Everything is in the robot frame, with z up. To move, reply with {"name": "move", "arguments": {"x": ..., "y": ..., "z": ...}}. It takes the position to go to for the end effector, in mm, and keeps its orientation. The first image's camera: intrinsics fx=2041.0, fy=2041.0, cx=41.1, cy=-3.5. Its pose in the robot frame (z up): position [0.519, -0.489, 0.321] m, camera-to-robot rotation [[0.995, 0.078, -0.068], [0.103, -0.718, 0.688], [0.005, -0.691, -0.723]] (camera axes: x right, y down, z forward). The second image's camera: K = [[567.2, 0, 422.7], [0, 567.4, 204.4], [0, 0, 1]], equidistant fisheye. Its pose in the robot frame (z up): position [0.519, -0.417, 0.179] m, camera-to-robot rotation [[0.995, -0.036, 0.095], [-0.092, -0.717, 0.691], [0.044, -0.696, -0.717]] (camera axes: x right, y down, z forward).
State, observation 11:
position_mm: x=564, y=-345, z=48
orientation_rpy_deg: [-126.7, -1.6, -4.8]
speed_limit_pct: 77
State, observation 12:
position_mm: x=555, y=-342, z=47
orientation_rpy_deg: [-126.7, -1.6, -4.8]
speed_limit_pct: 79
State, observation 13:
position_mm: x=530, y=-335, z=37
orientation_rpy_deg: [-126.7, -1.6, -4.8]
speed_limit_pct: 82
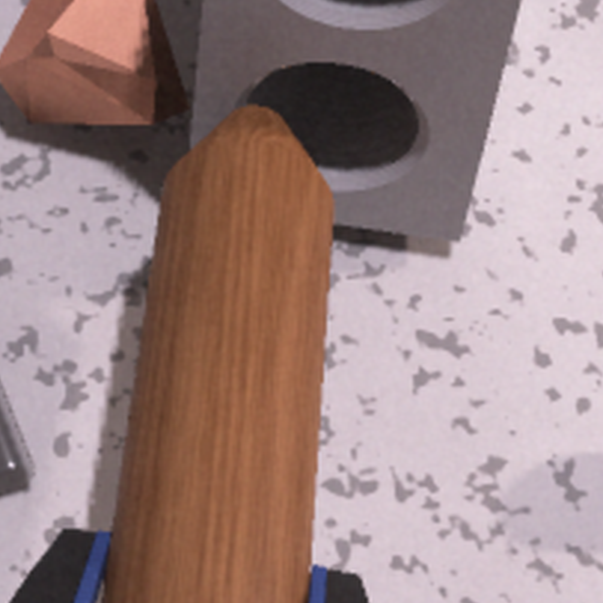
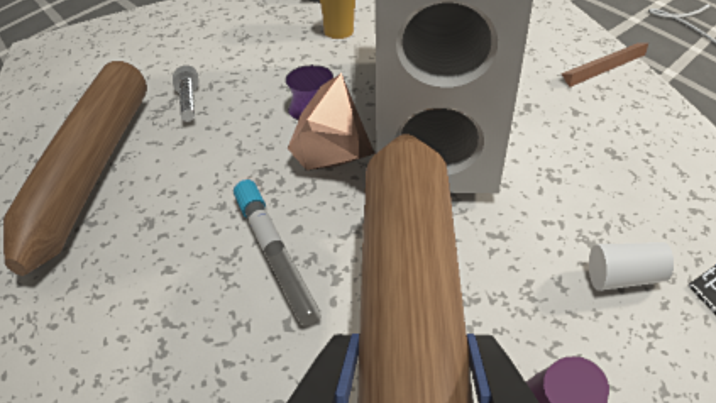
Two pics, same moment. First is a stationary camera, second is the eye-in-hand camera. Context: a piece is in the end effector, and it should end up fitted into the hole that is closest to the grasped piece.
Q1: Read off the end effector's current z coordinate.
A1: 37 mm
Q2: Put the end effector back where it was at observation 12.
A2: {"name": "move", "arguments": {"x": 555, "y": -342, "z": 47}}
